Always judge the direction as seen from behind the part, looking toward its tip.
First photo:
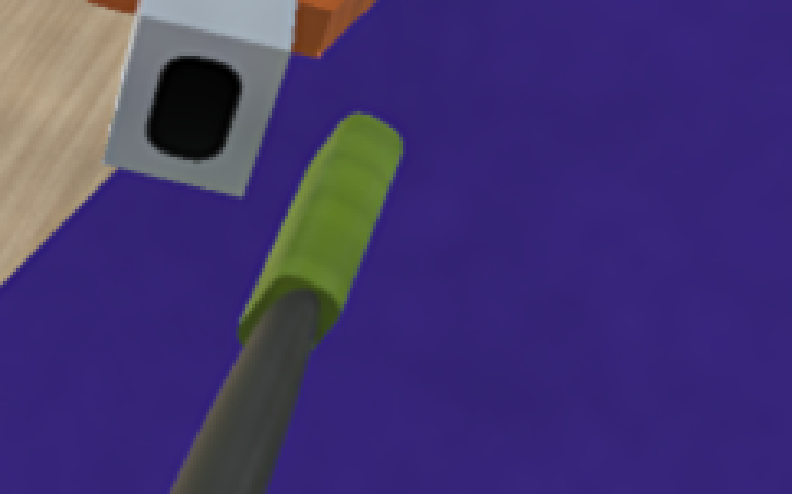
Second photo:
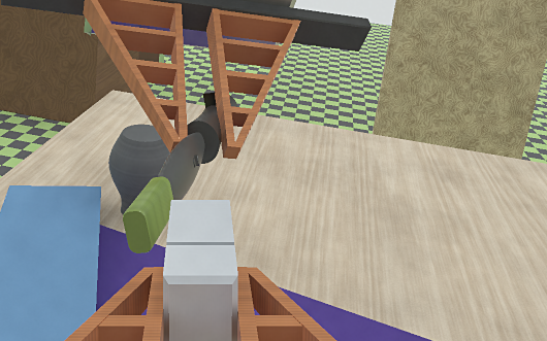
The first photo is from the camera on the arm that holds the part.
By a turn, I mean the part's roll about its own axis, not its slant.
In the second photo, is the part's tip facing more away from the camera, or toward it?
toward

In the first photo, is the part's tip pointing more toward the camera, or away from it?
away

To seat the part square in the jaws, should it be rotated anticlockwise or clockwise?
anticlockwise
